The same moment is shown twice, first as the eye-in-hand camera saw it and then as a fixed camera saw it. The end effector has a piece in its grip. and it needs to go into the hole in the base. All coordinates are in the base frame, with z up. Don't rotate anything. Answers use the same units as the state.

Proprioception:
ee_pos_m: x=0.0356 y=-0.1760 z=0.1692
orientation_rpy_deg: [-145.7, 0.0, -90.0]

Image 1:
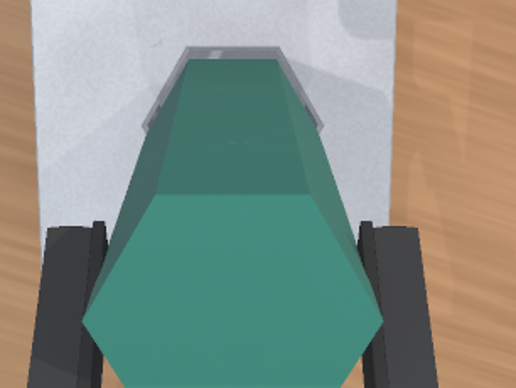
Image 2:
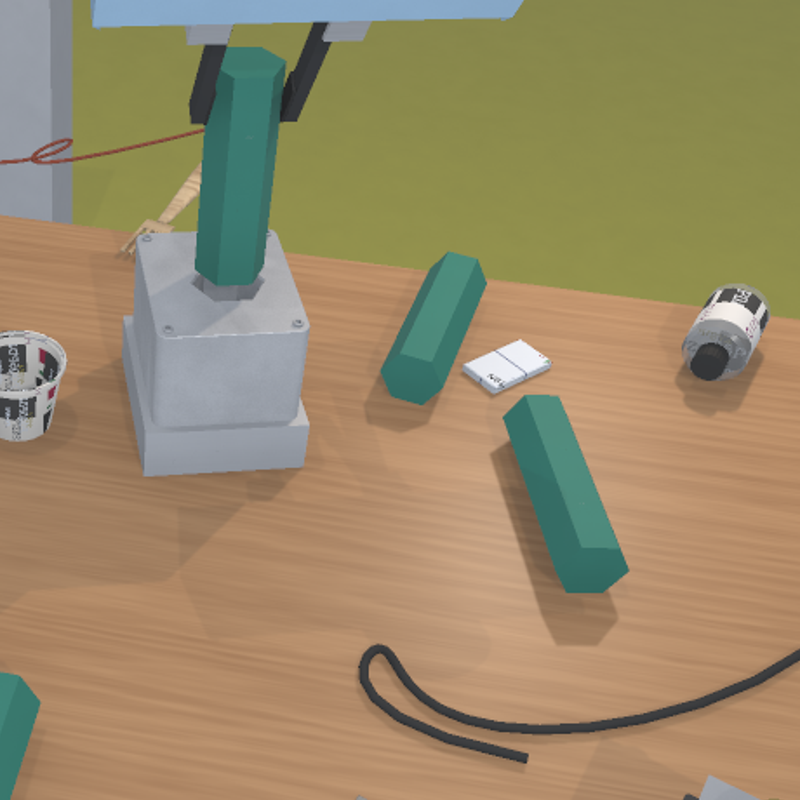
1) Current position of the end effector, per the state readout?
x=0.0356 y=-0.1760 z=0.1692

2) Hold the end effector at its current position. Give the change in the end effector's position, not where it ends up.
x=0.0000 y=0.0000 z=0.0000
